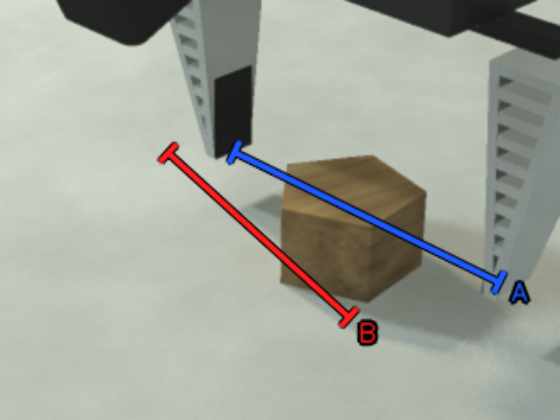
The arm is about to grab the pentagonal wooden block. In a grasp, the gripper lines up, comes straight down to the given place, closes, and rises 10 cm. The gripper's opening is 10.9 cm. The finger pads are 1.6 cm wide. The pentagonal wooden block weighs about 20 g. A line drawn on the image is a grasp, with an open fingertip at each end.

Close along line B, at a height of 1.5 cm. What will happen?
A finger catches its edge, and pushes it aside.
